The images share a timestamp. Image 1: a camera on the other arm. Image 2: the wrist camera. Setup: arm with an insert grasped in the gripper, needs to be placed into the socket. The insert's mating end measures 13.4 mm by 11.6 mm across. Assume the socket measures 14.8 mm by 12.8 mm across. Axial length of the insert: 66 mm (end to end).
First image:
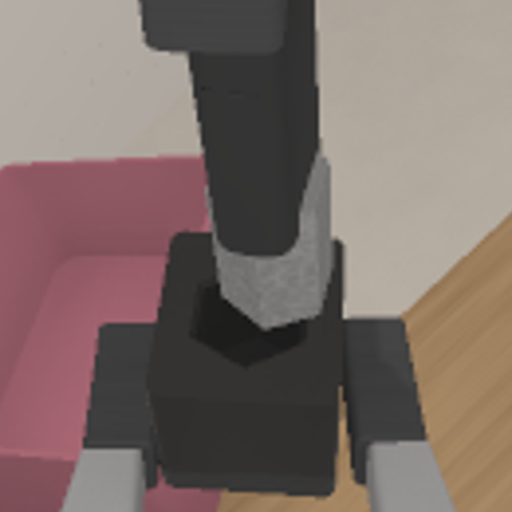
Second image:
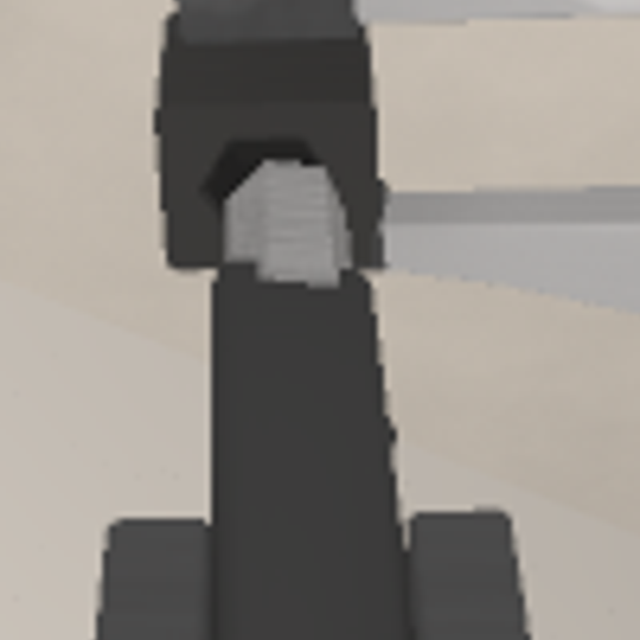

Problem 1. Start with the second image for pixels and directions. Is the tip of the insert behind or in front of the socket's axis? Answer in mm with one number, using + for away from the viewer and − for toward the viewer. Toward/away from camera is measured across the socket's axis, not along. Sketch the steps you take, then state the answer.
The second image: tip at [286, 204], socket at [268, 189]
The first image: tip at [277, 284], socket at [250, 312]
Let g be the gap along the axis, d the offset away from the second image's camera, and s the offset to the right in the second image
s ≈ 2.0 mm
In the second image it looks 1.7 mm out along the axis: 0.55 g + 0.83 d - 0.01 s = 1.7
In the first image it looks 3.4 mm across the axis (right is positive): -0.99 d - 0.15 s = 3.4
Solving: g = 8.8 mm, d = -3.7 mm
Answer: -3.7
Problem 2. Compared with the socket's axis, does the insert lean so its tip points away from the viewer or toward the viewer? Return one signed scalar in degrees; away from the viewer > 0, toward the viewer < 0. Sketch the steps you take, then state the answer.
If it were straight, the insert would be seen about 34° from end-on
It's seen about 37° from end-on
Its back end leans 37 - 34 = 3° away from the viewer, so its tip points toward the viewer
Answer: -3
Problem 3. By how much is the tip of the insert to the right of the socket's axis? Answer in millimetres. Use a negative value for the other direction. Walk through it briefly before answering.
Tip at [286, 204], socket at [268, 189]
Gap along the axis ≈ 8.7 mm
Pushed straight in, it lands at [285, 161]
Its miss has a component of 17.4 px to the right
Scale that way ≈ 8.59 px/mm
Offset = 17.4 / 8.59 = 2.0 mm
Answer: 2.0
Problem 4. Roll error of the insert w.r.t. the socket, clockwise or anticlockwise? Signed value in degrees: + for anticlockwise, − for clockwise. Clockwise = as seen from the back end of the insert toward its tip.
-10
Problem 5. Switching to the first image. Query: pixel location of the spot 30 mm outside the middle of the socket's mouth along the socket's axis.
[240, 141]
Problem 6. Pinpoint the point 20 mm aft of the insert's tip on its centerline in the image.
[267, 169]
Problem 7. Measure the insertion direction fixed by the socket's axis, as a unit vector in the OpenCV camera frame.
[0.04, 0.70, 0.71]
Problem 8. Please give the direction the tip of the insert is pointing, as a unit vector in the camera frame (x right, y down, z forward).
[0.08, 0.68, 0.73]
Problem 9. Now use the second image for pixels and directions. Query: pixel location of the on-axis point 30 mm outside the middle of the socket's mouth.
[268, 351]
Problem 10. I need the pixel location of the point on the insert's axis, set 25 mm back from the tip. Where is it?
[295, 353]
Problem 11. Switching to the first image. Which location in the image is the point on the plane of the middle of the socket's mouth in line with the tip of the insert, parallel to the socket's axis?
[278, 327]
